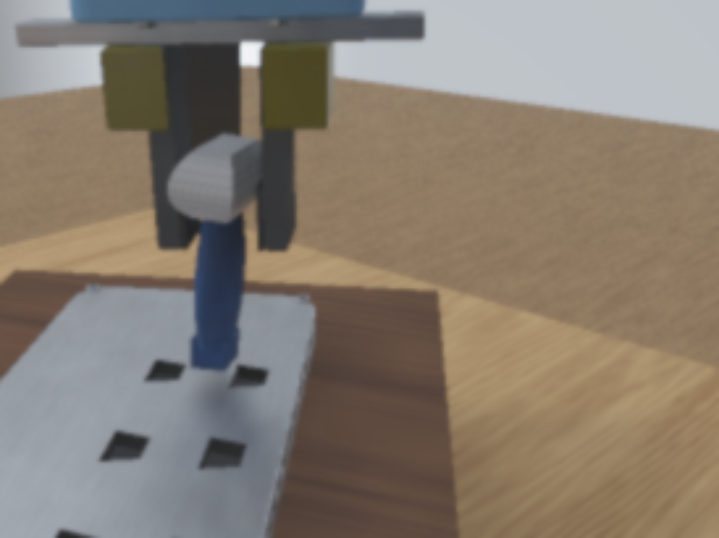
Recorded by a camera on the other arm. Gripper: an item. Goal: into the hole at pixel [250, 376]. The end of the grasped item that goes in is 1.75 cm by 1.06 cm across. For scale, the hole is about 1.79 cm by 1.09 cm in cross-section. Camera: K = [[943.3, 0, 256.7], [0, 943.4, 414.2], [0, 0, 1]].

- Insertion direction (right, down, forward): [0.00, 0.88, 0.47]
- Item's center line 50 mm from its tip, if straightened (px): [212, 203]
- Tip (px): [216, 361]
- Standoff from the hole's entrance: 5 mm
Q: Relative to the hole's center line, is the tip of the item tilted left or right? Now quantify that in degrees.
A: Left, 3.7°
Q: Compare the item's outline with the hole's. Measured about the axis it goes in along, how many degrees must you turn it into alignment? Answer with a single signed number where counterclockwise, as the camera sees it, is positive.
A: +10.5 degrees
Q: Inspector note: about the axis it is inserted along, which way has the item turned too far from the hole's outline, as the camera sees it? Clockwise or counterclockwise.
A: clockwise
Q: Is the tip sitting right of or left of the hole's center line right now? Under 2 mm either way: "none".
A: Left
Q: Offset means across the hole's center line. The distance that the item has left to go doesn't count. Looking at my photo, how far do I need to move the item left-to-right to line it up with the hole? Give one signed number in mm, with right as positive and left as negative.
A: +11 mm
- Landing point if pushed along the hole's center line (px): [216, 375]
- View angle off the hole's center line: 64.5°
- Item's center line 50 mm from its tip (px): [224, 204]
